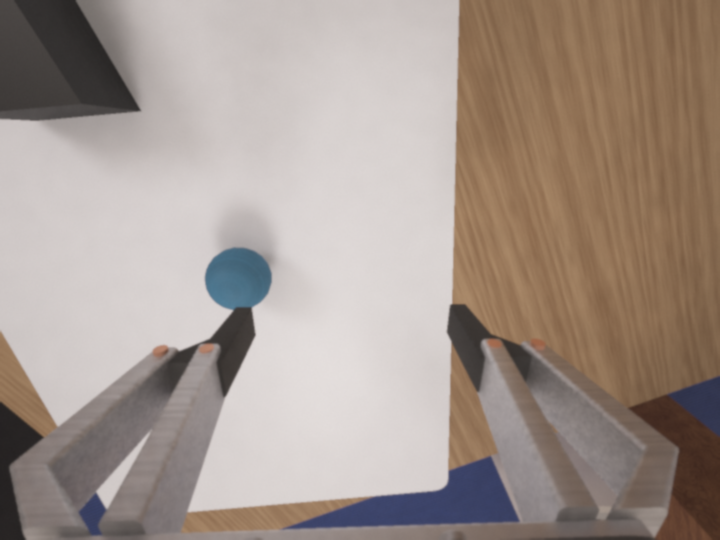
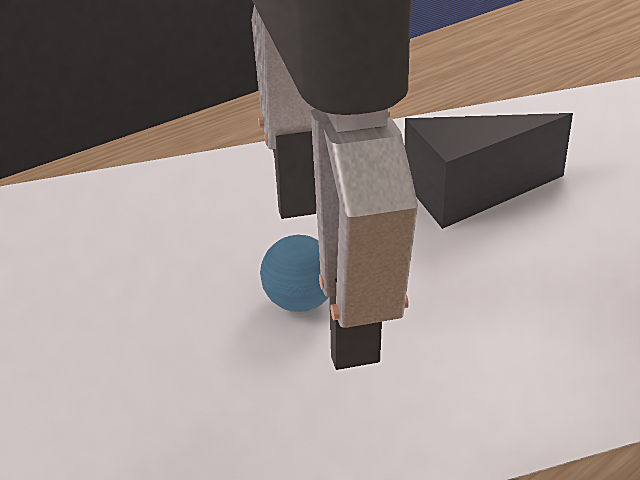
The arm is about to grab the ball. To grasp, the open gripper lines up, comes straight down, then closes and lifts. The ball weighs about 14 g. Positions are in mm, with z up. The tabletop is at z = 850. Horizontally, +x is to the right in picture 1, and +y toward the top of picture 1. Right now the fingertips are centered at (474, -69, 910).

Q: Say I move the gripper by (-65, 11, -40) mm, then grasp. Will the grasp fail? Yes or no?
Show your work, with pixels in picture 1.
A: Open fingertips: (150, 266) and (311, 264)
Their height above the table: 20 mm
Way in: clear.
The fingers overlap it by 15 mm from their tips.
Width at the pads: 33 mm
Once gripped, the pads press on it about 15° from head-on.
Weight: about 14 g
Center of mass: (239, 278), 9 mm horizontally from the middle of where it's gripped
The pads can hold that.
Answer: No

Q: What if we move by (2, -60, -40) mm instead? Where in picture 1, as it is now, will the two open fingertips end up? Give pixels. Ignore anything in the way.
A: (285, 372) and (423, 369)

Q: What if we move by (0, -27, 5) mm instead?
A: (258, 378) and (444, 375)

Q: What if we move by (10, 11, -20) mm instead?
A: (282, 279) and (458, 276)

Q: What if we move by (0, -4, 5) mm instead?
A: (252, 335) and (450, 332)
